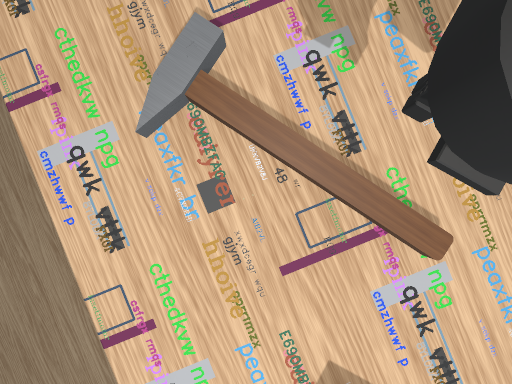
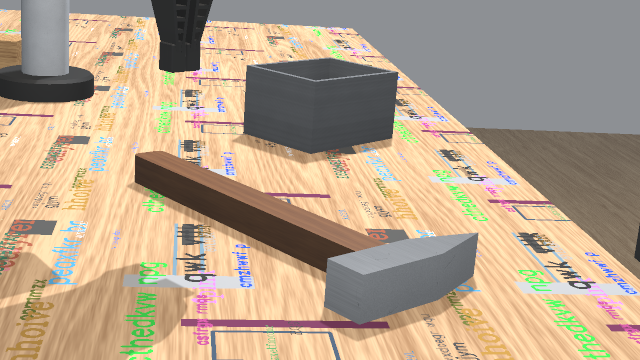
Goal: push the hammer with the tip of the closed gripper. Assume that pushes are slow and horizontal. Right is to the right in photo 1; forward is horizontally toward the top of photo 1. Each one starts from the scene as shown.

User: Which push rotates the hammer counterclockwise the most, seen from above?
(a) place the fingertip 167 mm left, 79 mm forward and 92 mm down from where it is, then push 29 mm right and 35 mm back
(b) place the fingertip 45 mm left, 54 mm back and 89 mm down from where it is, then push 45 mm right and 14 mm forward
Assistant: (b)

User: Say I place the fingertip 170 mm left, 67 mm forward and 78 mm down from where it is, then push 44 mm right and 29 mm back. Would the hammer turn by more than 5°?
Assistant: No

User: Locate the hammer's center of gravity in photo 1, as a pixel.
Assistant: (201, 84)

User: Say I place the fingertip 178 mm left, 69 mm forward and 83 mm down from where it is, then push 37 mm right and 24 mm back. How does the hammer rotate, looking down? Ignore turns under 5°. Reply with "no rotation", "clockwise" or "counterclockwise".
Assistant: no rotation

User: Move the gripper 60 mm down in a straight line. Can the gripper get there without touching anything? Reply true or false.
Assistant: true

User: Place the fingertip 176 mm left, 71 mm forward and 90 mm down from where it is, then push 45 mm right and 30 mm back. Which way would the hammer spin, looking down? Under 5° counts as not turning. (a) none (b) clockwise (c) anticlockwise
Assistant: a

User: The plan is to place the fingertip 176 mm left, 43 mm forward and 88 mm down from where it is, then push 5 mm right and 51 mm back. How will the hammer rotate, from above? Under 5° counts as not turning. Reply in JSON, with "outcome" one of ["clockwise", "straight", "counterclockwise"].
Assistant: {"outcome": "counterclockwise"}

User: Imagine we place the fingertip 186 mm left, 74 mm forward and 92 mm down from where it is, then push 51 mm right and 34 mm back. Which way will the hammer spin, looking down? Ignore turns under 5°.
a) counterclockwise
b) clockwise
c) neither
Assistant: c

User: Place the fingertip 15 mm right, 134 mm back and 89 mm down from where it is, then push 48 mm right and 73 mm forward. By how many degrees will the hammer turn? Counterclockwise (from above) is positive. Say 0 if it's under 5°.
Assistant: 12

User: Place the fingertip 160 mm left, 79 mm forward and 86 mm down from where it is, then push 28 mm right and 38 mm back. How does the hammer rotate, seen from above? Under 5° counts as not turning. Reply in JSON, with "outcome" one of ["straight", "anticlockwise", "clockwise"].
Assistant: {"outcome": "straight"}
